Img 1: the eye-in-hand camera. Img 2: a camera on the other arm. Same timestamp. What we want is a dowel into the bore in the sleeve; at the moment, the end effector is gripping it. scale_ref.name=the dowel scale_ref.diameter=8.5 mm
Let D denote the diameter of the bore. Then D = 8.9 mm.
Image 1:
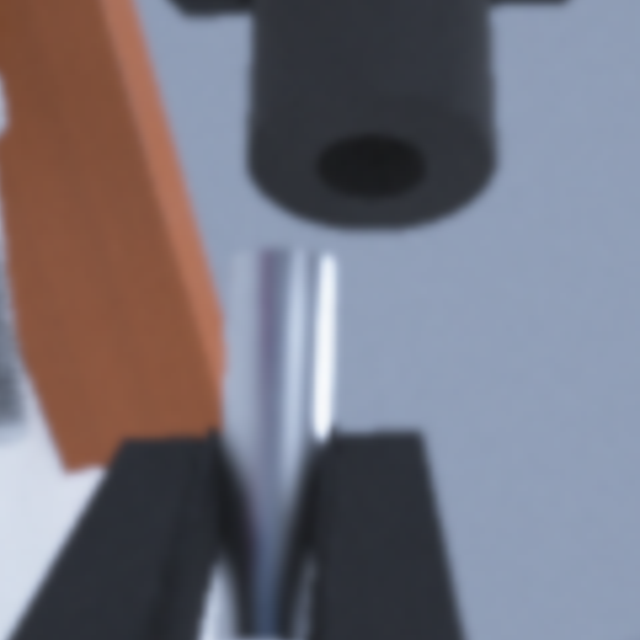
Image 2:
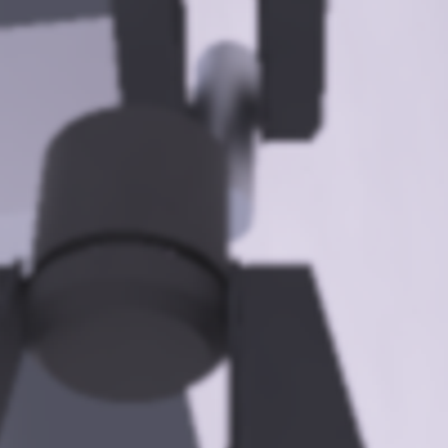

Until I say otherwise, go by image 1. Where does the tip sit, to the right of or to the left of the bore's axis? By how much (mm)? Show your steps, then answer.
Tip at x=282, y=264, bore at x=371, y=167
Gap along the axis ≈ 2.3 mm
Pushed straight in, it lands at x=282, y=241
Its miss has a component of 87.0 px to the left
Scale that way ≈ 12.34 px/mm
Offset = 87.0 / 12.34 = 7.1 mm
So: left, 7.1 mm
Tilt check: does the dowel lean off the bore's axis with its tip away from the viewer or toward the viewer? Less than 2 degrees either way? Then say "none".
toward
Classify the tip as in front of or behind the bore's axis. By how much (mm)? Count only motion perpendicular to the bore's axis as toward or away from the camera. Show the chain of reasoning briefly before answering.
Image 1: tip at x=282, y=264, bore at x=371, y=167
Image 2: tip at x=216, y=215, bore at x=136, y=168
Let g be the gap along the axis, d the offset away from image 1's camera, and s the offset to the right in image 1
s ≈ -7.0 mm
In image 1 it looks 8.1 mm out along the axis: 0.82 g + 0.57 d + 0.02 s = 8.1
In image 2 it looks -4.6 mm out along the axis: 0.74 g - 0.66 d - 0.14 s = -4.6
Solving: g = 2.3 mm, d = 11.1 mm
So: behind, 11.1 mm
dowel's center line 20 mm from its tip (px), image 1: x=272, y=501
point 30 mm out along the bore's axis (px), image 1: x=370, y=524
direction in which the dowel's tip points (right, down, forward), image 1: [0.03, -0.96, 0.27]
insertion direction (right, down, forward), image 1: [0.01, -0.88, 0.48]
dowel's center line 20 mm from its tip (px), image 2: x=224, y=117
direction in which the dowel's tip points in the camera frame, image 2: [-0.03, 0.57, -0.82]
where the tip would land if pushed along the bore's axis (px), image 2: x=215, y=231
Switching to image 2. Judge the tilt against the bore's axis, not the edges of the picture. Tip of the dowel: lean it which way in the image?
Right
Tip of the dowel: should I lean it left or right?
Right.
